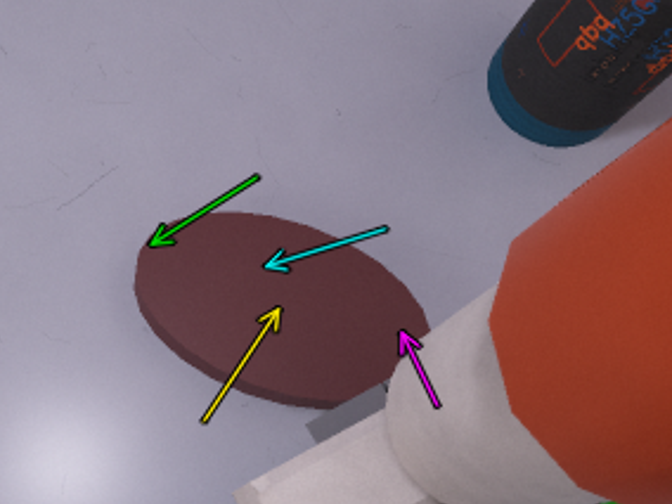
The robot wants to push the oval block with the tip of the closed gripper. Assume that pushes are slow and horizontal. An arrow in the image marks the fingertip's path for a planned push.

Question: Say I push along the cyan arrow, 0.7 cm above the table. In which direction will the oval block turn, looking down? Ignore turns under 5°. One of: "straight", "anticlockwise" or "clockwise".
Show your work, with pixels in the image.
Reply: The push goes from (385, 229) to (266, 266).
In the image, it goes mostly left.
The center of mass is at (277, 310).
The push's line passes above the center of mass.
Pushing left, above the center of mass, turns it counterclockwise.
Answer: anticlockwise
